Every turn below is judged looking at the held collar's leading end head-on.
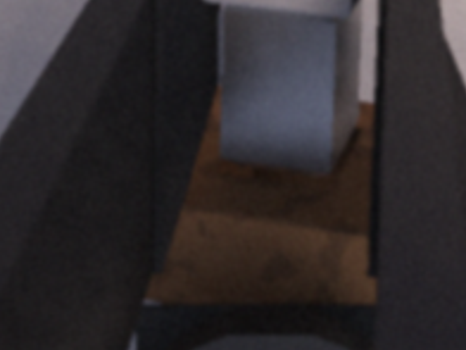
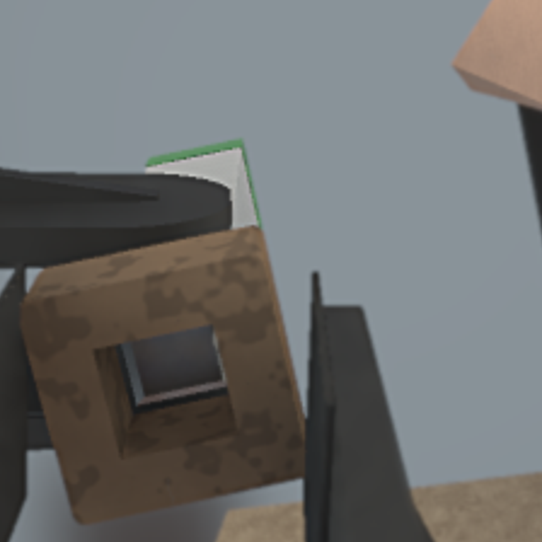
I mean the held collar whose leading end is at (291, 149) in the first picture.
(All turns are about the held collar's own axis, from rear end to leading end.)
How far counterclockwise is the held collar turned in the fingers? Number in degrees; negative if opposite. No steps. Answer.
-13.9

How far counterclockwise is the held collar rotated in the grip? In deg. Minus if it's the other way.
-13.9
